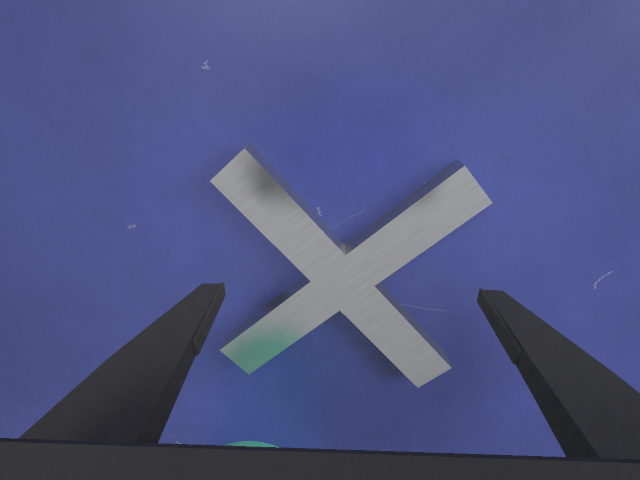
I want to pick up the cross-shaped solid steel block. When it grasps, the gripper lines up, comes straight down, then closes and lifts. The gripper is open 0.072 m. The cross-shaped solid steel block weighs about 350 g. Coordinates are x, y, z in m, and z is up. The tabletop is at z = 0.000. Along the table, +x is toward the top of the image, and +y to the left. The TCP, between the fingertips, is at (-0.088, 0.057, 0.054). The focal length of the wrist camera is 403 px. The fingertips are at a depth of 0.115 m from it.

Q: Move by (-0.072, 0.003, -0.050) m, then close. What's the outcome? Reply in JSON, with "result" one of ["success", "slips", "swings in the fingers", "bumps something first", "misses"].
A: {"result": "bumps something first"}
